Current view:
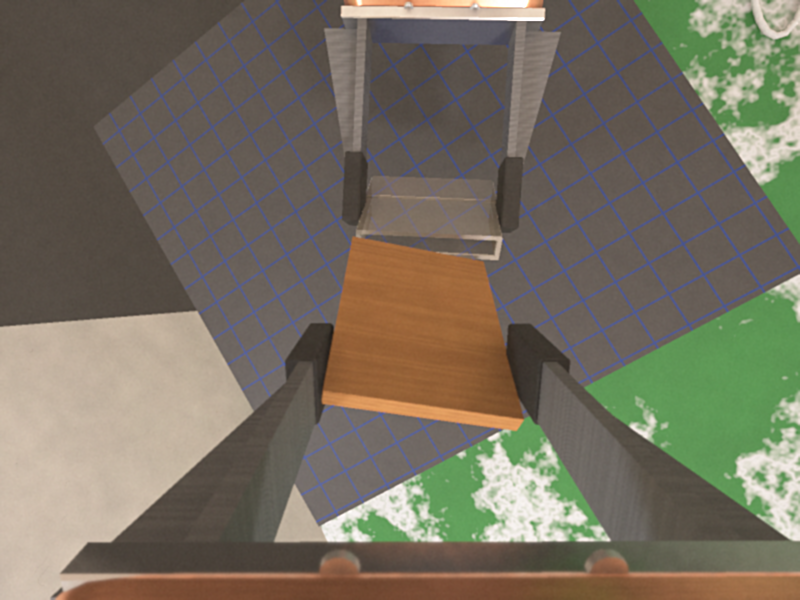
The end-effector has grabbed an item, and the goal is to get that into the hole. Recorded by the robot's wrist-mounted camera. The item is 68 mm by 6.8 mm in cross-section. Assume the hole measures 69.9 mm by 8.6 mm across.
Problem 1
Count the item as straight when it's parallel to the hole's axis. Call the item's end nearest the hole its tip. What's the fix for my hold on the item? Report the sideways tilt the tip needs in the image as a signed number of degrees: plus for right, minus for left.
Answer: 4°
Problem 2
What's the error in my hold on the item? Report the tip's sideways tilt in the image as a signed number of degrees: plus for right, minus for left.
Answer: -4°
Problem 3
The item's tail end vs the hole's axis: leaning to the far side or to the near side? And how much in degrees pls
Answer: 0°
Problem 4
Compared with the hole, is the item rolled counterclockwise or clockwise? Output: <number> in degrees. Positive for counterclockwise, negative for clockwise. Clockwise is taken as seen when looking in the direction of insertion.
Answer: -12
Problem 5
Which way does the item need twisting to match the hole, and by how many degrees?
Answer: Counterclockwise, 12°
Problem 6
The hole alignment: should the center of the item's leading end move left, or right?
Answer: right
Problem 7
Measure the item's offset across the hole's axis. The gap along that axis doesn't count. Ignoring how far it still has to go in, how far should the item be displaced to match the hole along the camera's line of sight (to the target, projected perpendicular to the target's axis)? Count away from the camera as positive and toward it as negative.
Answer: -1.2 mm
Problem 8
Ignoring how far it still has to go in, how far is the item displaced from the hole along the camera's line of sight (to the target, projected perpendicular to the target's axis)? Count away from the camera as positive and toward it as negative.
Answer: +1.2 mm
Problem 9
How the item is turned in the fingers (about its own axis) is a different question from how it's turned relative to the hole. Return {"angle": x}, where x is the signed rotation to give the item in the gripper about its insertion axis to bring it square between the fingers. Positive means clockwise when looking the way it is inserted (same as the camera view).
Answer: {"angle": -12}
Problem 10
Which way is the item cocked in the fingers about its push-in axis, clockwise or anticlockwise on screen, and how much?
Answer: clockwise, 12°
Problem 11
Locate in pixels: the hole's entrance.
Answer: (427, 245)
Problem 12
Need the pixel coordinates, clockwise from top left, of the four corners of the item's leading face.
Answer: (352, 236), (483, 261), (479, 271), (350, 247)
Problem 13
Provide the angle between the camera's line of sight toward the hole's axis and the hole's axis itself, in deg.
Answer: 31°
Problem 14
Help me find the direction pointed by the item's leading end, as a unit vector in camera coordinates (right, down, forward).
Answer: [0.01, -0.64, 0.77]
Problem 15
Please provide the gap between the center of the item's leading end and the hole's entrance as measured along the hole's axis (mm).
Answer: 7.9 mm
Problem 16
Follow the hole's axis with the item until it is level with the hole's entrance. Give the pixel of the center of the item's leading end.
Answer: (418, 246)
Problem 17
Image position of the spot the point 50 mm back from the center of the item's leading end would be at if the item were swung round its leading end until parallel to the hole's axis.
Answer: (411, 318)
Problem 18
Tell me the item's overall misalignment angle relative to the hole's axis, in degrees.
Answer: 4°
